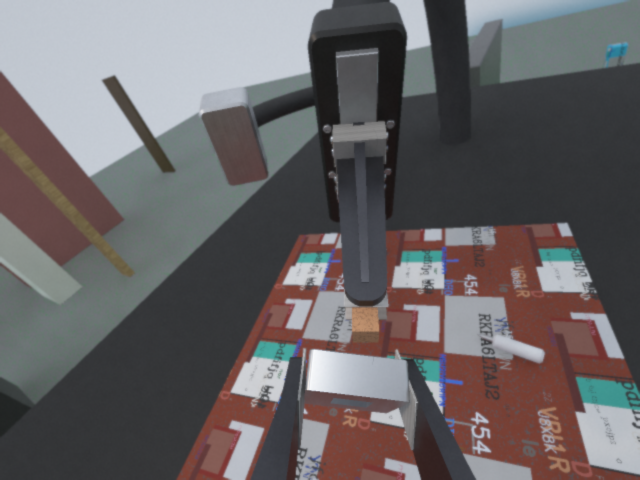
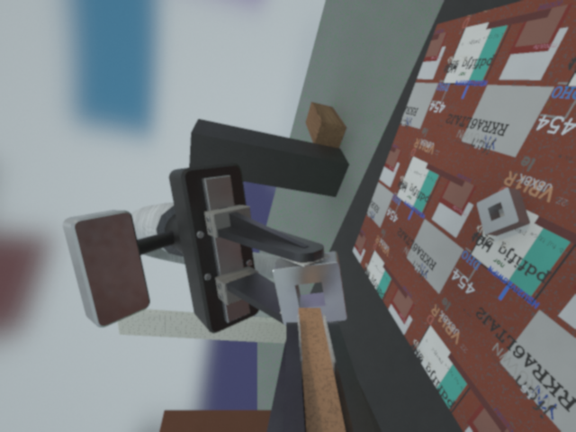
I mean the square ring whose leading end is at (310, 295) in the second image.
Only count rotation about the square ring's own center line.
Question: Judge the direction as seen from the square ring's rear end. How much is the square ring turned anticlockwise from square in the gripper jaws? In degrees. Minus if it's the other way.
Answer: -4
